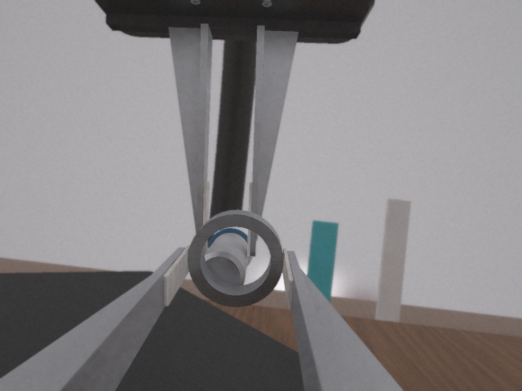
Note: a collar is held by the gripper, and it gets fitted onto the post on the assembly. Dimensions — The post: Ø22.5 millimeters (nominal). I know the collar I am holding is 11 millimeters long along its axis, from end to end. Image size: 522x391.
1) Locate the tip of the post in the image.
(219, 277)
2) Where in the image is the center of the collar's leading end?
(237, 253)
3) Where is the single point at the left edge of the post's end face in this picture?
(198, 277)
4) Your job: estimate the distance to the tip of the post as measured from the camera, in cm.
16.7 cm
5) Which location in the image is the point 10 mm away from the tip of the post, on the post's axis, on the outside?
(216, 284)
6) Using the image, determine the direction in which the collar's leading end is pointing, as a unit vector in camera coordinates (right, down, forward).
[0.00, -0.13, 0.99]
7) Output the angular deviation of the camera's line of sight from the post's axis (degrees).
17 degrees
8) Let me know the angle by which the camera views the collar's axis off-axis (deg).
17 degrees
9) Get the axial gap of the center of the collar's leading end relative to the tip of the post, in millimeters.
1.6 mm
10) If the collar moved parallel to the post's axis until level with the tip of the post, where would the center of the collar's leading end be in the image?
(237, 253)
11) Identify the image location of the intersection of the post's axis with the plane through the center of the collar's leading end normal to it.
(218, 278)
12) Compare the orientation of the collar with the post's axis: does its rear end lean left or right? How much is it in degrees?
0 degrees
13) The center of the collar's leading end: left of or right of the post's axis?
Right
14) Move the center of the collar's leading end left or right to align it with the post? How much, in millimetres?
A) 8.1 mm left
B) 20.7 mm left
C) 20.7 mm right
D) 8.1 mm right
A
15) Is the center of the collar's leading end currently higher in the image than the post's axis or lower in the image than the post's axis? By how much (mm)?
Higher, 10.7 mm
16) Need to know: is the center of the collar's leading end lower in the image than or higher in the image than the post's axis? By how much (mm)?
Higher, 10.7 mm
